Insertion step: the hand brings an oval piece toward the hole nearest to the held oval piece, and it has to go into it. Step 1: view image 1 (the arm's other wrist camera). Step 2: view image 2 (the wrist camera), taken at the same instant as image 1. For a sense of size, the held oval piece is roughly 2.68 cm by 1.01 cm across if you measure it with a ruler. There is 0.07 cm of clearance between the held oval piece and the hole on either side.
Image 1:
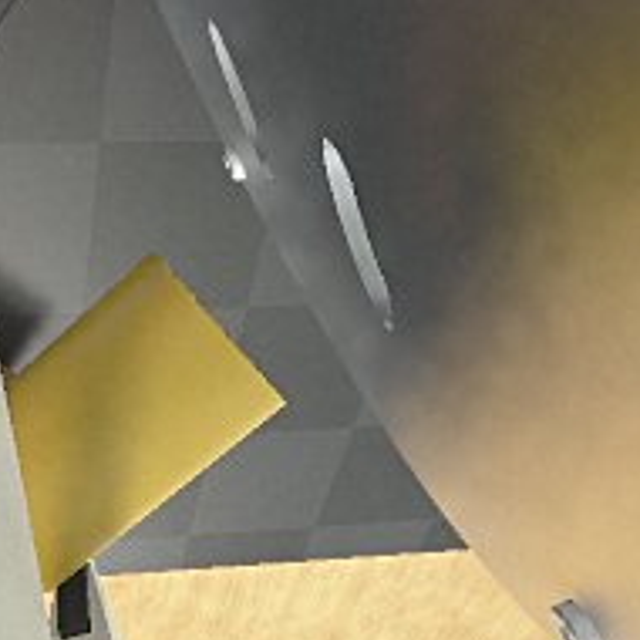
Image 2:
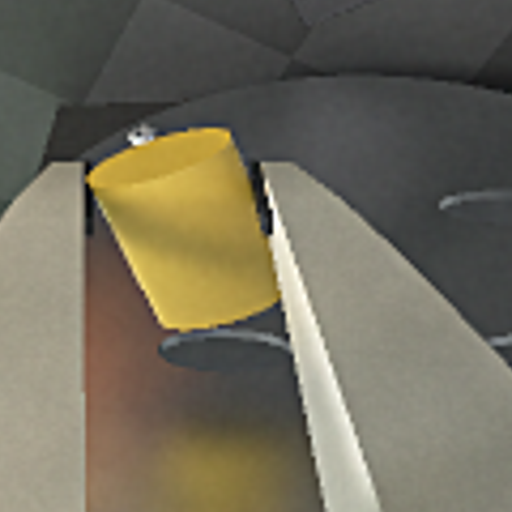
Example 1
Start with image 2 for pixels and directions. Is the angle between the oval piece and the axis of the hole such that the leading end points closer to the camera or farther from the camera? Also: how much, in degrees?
5° farther
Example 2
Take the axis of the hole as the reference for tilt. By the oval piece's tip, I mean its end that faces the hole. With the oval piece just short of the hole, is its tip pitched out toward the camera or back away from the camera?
Back away from the camera
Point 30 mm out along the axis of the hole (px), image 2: (212,238)
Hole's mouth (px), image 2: (224,350)
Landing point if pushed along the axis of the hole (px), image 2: (232,370)
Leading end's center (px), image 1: (223,330)
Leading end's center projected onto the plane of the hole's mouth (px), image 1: (375,252)
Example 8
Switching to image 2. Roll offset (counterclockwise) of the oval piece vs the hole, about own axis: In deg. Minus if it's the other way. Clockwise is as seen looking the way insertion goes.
+10
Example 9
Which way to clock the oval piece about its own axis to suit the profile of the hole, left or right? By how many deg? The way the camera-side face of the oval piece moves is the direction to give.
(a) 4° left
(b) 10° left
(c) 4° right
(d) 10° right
b
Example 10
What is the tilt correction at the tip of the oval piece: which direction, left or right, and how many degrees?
Left, 13°
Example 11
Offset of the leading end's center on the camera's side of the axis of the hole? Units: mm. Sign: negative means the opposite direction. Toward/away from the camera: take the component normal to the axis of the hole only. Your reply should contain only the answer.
+5.4
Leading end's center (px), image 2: (224,302)
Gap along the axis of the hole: 18.6 mm
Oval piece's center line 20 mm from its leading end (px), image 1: (96,438)
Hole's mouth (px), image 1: (359,241)
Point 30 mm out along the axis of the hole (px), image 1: (132,359)
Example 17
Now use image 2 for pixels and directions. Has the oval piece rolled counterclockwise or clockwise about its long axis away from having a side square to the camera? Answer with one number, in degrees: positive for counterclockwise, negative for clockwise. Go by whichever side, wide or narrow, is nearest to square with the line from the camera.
-12
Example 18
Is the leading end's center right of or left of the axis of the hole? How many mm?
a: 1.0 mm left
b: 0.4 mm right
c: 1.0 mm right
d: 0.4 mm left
c
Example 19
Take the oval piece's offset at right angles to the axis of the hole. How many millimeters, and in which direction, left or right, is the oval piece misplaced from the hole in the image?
1.0 mm, right
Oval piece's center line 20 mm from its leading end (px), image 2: (192,233)
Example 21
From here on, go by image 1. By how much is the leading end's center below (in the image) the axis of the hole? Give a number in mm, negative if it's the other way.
+1.9
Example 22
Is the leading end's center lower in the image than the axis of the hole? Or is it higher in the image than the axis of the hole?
Lower
